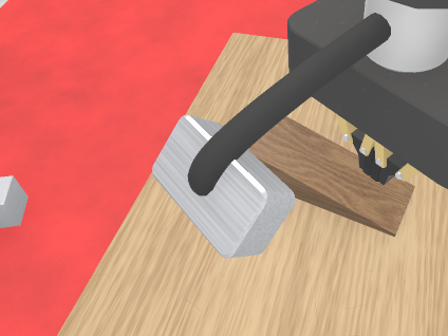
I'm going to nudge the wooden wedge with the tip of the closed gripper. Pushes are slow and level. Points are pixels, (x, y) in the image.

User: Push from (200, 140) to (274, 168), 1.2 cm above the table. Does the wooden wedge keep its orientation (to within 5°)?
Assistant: No.
